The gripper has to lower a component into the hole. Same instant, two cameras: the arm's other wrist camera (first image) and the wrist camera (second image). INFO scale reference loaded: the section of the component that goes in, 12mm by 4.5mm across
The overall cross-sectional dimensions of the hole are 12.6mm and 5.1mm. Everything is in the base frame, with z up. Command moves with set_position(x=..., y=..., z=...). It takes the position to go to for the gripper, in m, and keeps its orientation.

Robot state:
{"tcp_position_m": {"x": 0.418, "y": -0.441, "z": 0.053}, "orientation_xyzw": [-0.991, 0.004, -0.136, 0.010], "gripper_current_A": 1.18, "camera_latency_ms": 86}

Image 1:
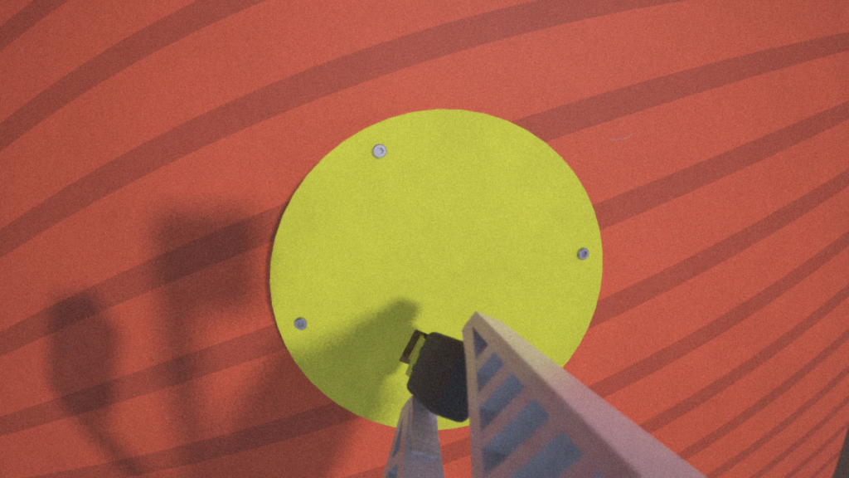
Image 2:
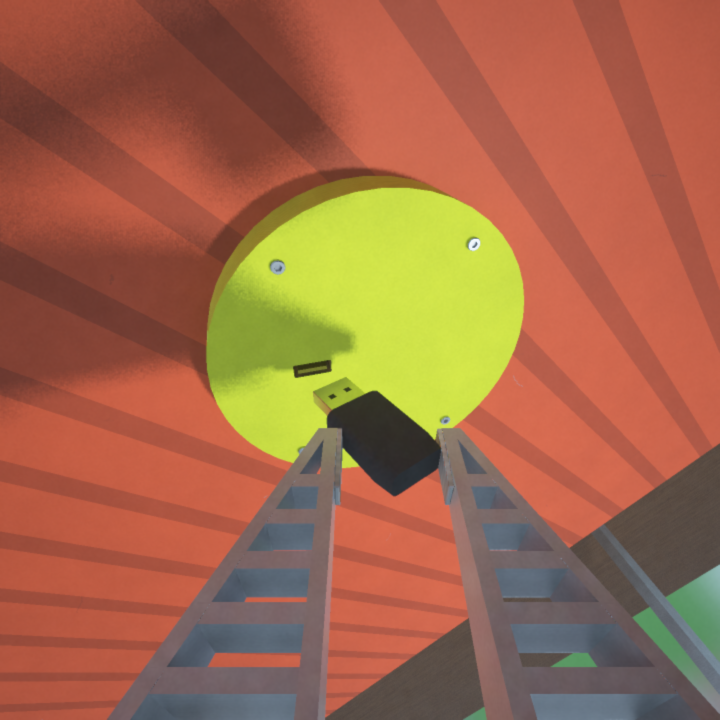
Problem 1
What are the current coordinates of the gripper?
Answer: {"x": 0.418, "y": -0.441, "z": 0.053}

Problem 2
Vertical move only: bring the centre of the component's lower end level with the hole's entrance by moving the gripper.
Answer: set_position(x=0.418, y=-0.441, z=0.040)

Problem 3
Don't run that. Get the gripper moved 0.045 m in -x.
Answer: set_position(x=0.373, y=-0.441, z=0.053)
